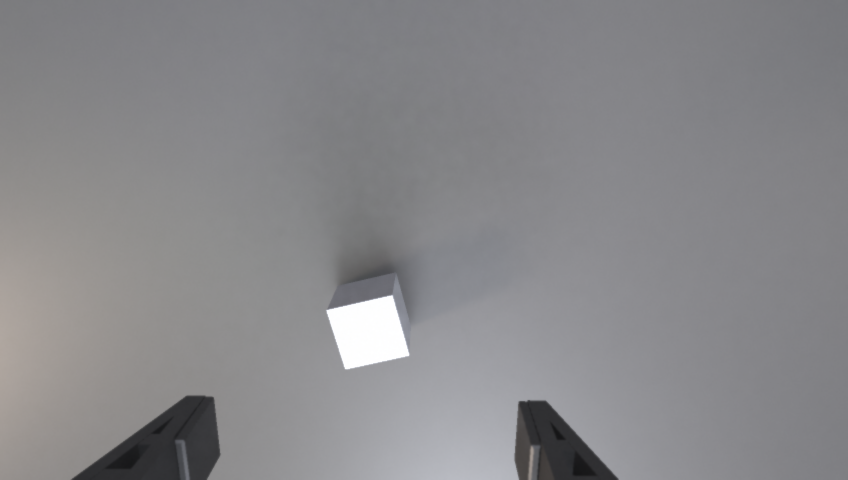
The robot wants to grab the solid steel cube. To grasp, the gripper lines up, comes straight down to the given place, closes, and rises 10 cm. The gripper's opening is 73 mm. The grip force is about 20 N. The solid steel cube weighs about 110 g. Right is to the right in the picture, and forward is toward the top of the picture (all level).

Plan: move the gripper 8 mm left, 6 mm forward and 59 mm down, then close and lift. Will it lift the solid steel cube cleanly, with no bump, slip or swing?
No.

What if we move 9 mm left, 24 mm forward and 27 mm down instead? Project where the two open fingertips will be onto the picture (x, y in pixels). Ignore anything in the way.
(214, 293) and (474, 296)

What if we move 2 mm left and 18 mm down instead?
(234, 386) and (498, 390)

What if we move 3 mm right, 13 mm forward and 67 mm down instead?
(293, 279) and (497, 282)

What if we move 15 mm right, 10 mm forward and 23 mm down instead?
(296, 346) and (556, 349)
